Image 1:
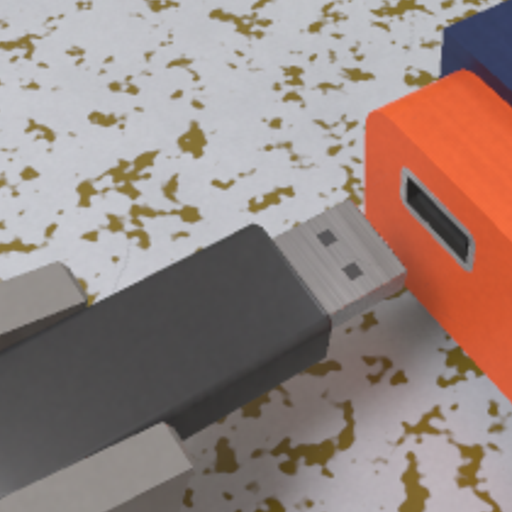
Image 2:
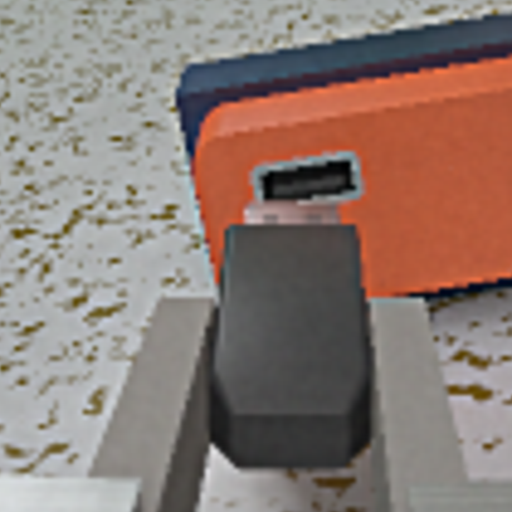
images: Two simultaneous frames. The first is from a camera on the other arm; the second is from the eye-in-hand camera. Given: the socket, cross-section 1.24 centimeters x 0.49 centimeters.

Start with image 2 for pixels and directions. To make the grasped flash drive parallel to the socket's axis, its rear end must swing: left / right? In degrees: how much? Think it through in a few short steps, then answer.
Tip at [292, 217]
50 mm back along its center line: [289, 420]
If it were straight, that would be at [283, 421]
The difference has a component of 6.5 px right
At about 10.4 px/mm, that's 6.5 / 10.4 = 0.6 mm
Its rear end leans asin(0.6 / 50) = 1° that way, so its tip points left
=> left, 1°
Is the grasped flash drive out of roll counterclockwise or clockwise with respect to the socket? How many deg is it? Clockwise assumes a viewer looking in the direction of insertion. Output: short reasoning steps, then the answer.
Across its tip, its midline runs from [246, 217] to [339, 217]
Matched to the socket, that would run from [247, 224] to [338, 210]
So it's rolled about 10° clockwise
=> clockwise, 10°
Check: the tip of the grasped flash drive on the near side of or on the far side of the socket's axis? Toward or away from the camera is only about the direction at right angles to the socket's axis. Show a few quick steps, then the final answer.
Image 2: tip at [292, 217], socket at [307, 182]
Image 1: tip at [377, 242], socket at [436, 219]
Let g be the gap along the axis, d the offset away from image 2's camera, and s the offset to the right in image 2
s ≈ -1.8 mm
In image 2 it looks 4.6 mm out along the axis: 0.37 g + 0.93 d + 0.01 s = 4.6
In image 1 it looks 7.6 mm out along the axis: 0.9 g + 0.4 d - 0.16 s = 7.6
Solving: g = 7.2 mm, d = 2.1 mm
=> far side
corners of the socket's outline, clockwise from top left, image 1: [407, 174], [469, 238], [466, 264], [405, 201]
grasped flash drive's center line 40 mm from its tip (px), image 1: [69, 410]
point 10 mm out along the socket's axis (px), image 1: [368, 255]
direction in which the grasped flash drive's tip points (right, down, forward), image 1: [0.78, -0.46, 0.43]
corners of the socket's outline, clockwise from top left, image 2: [258, 173], [349, 158], [355, 191], [265, 206]
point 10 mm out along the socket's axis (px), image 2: [306, 211]
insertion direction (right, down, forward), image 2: [0.00, -0.34, 0.94]
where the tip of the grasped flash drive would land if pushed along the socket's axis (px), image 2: [293, 196]
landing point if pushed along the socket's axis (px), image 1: [425, 217]
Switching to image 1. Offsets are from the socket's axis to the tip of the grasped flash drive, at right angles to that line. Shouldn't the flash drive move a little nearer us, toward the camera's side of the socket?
Yes
